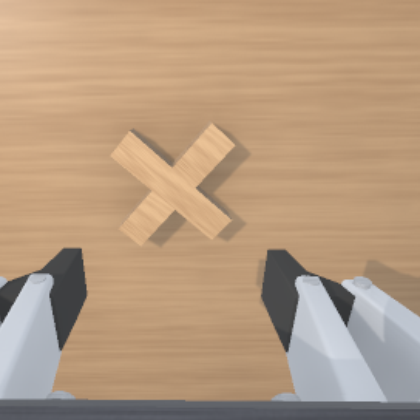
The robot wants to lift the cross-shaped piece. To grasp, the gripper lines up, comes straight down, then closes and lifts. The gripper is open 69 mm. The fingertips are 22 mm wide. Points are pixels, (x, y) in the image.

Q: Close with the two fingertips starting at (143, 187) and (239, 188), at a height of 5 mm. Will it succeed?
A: No.
